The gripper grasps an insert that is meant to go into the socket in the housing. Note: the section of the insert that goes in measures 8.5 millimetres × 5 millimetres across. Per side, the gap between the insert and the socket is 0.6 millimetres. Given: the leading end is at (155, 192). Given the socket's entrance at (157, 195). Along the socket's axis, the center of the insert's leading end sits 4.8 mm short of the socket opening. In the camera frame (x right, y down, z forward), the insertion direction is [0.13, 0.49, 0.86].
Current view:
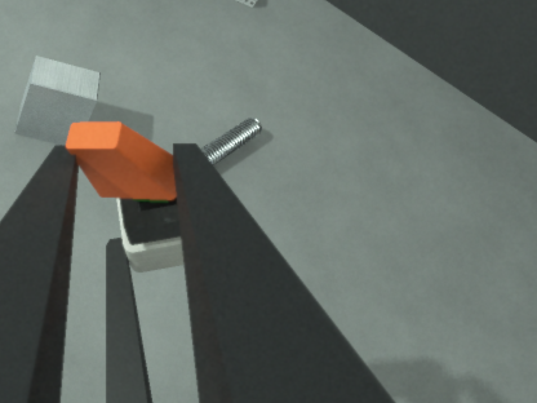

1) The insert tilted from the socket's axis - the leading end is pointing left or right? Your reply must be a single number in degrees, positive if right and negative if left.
18
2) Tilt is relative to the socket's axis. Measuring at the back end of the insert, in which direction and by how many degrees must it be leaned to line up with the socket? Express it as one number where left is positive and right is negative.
-18°
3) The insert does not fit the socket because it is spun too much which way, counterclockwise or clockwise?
clockwise
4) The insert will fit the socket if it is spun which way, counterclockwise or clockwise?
counterclockwise
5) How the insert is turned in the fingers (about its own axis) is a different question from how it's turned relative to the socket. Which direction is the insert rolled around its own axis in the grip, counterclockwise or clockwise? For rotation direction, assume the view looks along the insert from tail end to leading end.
Clockwise
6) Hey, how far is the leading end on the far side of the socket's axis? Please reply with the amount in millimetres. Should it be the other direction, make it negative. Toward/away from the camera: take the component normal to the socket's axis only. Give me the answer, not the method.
-2
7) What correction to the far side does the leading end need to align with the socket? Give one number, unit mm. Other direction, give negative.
2
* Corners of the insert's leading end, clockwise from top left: (142, 183), (171, 184), (168, 202), (139, 201)
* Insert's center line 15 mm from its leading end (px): (126, 165)
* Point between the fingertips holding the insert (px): (125, 152)
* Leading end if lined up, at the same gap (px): (155, 186)
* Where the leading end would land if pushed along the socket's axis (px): (157, 202)
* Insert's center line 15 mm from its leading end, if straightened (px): (147, 160)
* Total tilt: 18°
